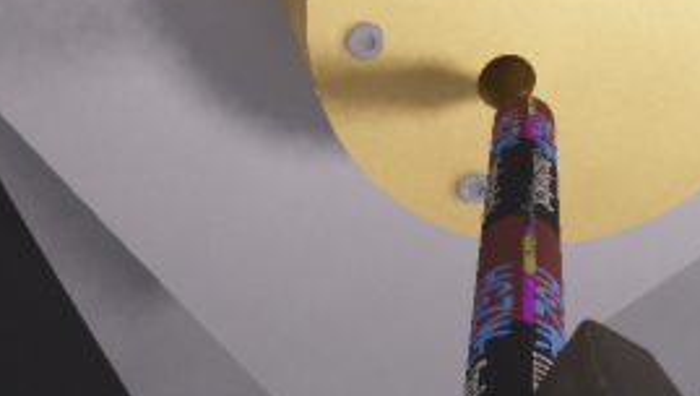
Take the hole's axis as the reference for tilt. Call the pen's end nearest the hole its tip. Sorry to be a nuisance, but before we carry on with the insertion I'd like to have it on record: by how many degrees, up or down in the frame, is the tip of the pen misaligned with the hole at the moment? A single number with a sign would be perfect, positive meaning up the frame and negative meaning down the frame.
-9°

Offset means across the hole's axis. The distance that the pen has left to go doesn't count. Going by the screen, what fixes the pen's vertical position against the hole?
Bring it higher

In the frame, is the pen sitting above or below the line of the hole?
Below

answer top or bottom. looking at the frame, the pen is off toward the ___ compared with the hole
bottom

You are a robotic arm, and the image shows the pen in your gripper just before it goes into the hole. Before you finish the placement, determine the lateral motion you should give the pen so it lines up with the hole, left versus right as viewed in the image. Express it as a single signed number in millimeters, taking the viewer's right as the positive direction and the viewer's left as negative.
-2.3 mm

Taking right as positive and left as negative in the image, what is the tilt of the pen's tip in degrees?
16°

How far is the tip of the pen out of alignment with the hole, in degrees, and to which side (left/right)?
16 degrees, right
